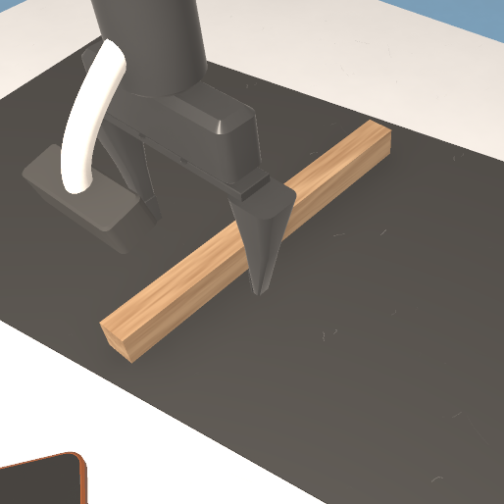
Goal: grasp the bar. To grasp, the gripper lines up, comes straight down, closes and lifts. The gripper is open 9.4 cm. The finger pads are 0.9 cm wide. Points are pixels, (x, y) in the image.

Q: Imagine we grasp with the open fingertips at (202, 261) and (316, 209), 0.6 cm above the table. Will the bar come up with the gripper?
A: No.
